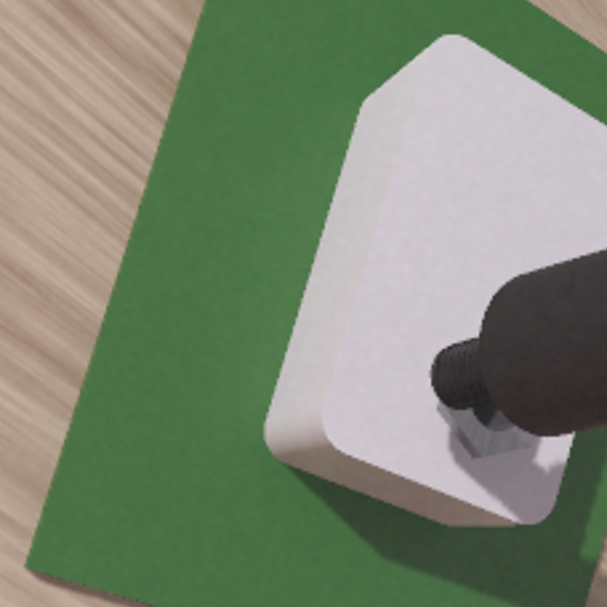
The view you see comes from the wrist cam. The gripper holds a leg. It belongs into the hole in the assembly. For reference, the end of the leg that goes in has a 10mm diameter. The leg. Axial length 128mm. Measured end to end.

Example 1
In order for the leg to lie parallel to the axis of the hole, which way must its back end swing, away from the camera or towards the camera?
towards
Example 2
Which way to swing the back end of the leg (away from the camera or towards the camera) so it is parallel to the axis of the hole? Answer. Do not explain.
towards
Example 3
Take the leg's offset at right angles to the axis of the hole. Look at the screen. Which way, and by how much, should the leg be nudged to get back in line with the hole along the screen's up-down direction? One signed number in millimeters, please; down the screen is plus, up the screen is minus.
+4.5 mm
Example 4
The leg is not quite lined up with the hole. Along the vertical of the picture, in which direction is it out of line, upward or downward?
Upward
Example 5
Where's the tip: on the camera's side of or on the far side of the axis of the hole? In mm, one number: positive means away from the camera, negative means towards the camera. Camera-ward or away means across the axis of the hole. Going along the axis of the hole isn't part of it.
-12.6
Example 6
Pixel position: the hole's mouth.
(498, 397)
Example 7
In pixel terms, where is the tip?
(456, 377)
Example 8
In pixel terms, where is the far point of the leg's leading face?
(481, 372)
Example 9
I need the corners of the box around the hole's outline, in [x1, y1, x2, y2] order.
[469, 363, 527, 431]
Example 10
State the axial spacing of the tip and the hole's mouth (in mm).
9.1 mm
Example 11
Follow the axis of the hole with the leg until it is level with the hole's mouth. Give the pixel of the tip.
(427, 385)
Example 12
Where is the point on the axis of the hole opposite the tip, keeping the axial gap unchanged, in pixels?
(530, 391)
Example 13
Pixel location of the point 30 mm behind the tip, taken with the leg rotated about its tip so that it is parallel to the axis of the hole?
(575, 346)
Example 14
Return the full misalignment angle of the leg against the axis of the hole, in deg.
5 degrees
